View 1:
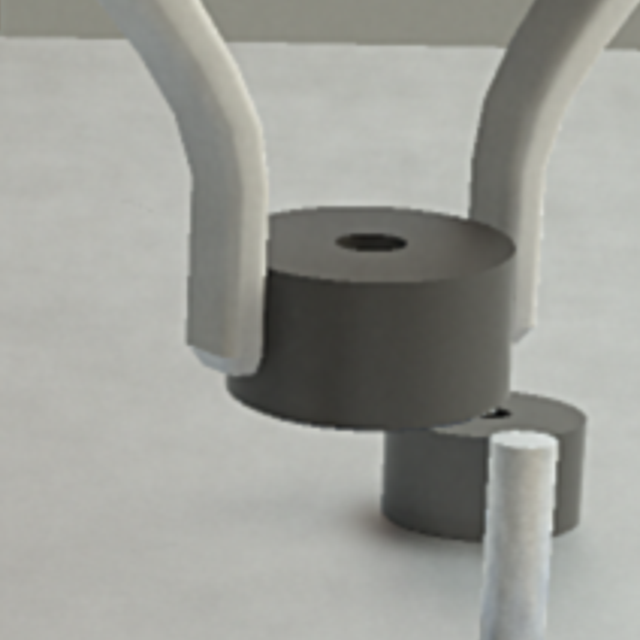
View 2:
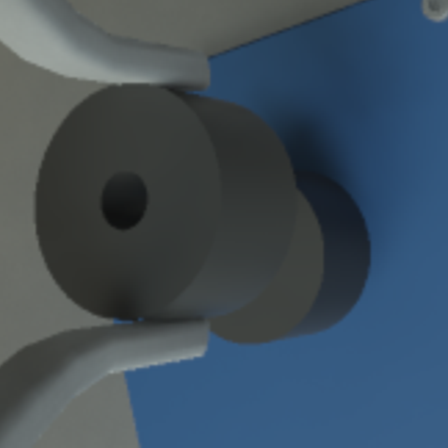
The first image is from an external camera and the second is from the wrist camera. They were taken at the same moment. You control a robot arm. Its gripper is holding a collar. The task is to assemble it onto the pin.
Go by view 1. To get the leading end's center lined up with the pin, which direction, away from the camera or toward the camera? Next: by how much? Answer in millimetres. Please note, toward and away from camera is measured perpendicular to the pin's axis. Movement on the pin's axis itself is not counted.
Toward, 7.5 mm
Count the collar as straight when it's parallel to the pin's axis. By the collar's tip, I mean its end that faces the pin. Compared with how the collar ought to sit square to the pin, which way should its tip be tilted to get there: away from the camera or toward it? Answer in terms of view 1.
Toward it
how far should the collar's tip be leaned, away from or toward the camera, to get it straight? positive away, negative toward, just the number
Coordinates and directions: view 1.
-4°
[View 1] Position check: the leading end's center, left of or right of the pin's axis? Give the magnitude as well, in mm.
Left, 15.5 mm
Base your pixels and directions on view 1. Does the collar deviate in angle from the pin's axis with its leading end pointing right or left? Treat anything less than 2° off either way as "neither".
neither
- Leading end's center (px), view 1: [368, 388]
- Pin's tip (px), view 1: [524, 439]
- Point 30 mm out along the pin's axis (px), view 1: [542, 132]
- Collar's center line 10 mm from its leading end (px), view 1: [370, 290]
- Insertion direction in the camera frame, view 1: [-0.07, 0.96, 0.28]
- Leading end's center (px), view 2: [207, 208]
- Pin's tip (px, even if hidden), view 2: [123, 264]
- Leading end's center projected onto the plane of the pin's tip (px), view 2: [219, 208]
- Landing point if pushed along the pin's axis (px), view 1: [367, 412]
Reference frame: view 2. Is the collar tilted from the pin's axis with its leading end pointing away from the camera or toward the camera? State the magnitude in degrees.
Toward, 2°
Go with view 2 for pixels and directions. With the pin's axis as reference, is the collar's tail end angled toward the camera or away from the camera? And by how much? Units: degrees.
Away, 2°
